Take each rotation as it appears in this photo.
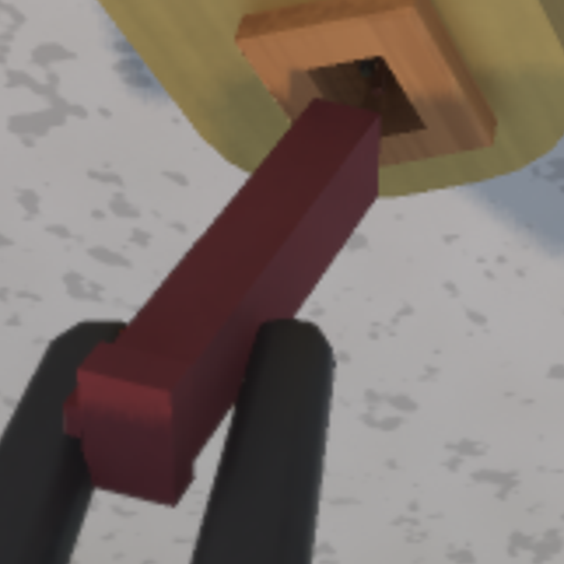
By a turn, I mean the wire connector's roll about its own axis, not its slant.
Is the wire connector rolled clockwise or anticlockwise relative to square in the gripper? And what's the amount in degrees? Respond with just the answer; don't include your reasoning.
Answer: 5.7° clockwise
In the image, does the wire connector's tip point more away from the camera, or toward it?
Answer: away
